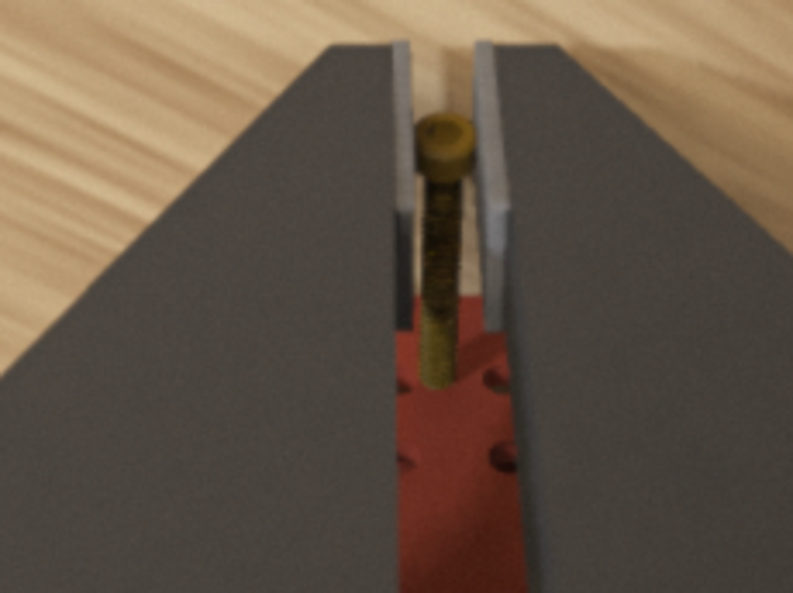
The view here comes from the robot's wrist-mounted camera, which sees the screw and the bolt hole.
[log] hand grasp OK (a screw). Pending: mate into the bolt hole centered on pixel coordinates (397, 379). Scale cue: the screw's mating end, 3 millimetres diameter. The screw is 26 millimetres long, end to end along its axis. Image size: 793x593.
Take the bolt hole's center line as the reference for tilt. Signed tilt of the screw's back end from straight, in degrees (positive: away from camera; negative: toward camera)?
-9°
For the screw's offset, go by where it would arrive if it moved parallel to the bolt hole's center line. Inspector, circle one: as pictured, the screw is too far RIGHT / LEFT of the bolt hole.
Right
